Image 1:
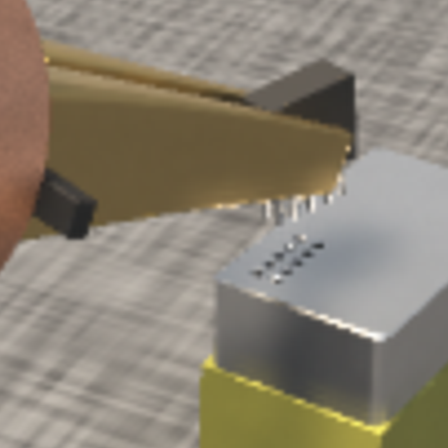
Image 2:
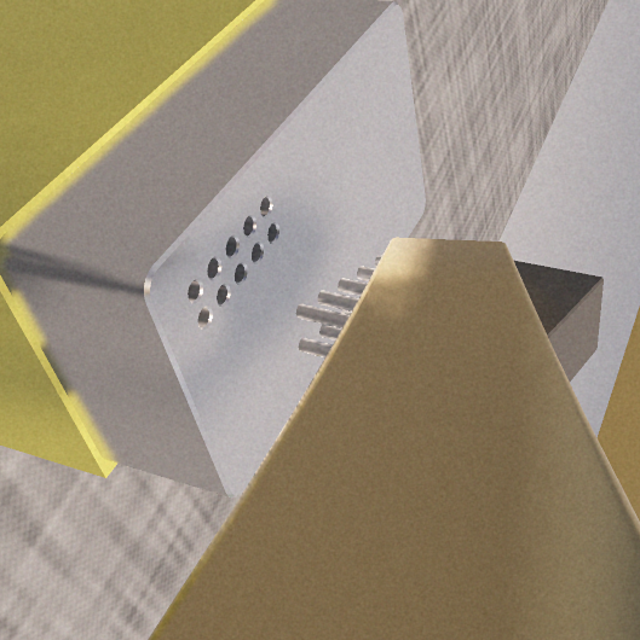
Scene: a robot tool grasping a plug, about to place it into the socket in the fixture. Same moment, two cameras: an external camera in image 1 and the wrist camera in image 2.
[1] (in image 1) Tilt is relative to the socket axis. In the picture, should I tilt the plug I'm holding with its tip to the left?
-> Yes
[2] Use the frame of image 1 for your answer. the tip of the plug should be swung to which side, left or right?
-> left
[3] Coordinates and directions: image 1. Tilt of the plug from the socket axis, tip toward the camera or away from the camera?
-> Away
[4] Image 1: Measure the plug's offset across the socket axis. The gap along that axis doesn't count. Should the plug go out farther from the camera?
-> Yes
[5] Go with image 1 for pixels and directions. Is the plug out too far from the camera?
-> No
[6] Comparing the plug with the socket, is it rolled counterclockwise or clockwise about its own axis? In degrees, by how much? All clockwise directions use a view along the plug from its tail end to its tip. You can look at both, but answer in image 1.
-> 18 deg clockwise
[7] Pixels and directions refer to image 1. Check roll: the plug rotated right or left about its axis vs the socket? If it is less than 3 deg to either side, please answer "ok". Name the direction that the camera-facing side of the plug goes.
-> Left
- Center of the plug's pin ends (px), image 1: (303, 204)
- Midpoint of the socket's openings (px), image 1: (288, 258)
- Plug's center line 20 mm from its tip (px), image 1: (300, 135)
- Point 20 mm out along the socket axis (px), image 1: (291, 189)
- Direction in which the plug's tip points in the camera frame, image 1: [0.13, 0.87, 0.48]
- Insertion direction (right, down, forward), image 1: [0.04, 0.89, 0.45]
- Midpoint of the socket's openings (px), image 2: (236, 260)
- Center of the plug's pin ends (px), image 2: (342, 300)
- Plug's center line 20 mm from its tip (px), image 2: (467, 329)
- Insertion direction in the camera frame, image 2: [-0.92, -0.20, 0.35]
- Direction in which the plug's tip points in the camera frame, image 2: [-0.87, -0.22, 0.44]
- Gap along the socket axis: 17 mm
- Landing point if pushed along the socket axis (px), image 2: (242, 280)
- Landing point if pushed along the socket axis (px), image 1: (300, 263)
